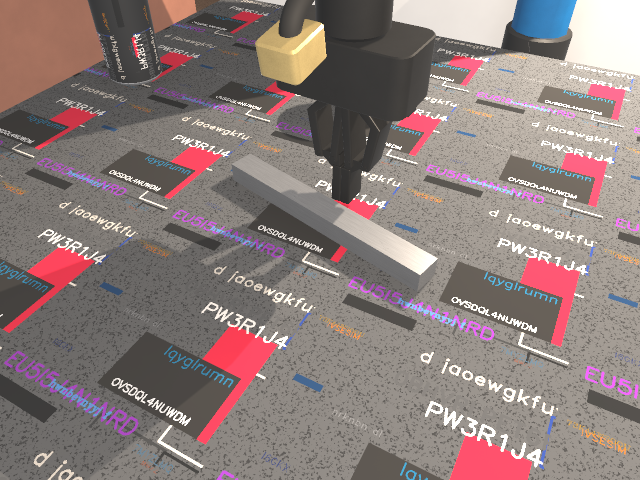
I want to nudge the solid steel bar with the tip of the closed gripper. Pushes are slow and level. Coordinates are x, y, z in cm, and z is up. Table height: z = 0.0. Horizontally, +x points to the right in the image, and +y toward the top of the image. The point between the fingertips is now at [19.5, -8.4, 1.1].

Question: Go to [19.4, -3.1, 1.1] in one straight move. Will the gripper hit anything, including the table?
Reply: No.
